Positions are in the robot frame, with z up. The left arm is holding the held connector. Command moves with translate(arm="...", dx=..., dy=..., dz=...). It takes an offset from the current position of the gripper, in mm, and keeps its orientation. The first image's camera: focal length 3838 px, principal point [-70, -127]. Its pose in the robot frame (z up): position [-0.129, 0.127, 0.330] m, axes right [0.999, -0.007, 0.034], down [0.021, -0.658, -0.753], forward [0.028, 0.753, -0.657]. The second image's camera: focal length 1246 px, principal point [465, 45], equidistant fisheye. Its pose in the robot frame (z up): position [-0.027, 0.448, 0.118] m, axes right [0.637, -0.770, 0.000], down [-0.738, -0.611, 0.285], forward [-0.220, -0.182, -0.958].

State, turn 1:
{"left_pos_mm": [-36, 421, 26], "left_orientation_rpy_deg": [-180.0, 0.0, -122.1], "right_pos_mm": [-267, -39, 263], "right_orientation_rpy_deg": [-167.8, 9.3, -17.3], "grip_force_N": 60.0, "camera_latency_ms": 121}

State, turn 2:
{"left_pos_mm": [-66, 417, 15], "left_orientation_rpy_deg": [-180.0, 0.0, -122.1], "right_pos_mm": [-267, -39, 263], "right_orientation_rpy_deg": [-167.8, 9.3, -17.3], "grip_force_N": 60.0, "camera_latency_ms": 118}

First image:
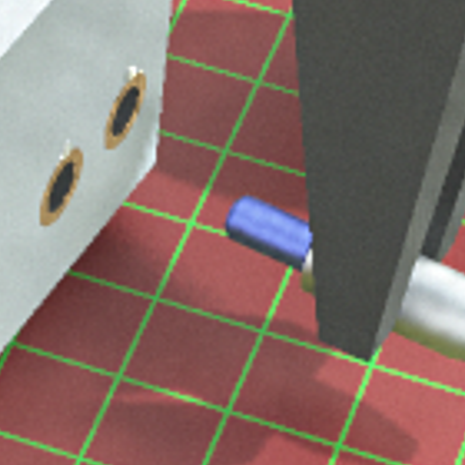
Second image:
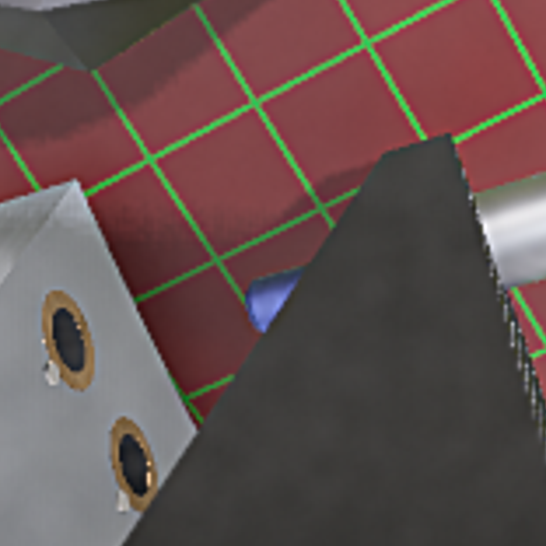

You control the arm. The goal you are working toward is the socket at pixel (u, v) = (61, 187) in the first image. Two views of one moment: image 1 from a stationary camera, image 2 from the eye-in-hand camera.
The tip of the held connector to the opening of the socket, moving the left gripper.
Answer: translate(arm="left", dx=-20, dy=0, dz=4)
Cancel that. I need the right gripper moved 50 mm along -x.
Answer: translate(arm="right", dx=-50, dy=0, dz=0)
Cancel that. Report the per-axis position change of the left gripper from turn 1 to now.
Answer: [-30, -4, -11]
